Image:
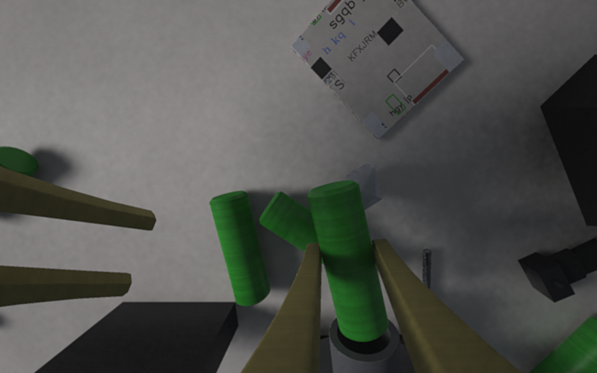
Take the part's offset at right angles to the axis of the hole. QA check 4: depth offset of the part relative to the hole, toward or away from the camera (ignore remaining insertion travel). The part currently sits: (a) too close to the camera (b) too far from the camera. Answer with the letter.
a
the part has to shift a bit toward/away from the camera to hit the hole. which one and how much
away, 3.2 mm
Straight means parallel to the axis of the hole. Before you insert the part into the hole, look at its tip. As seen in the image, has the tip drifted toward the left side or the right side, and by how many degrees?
The right side, 8 degrees
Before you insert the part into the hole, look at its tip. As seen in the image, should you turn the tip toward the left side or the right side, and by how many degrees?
The left side, 8 degrees
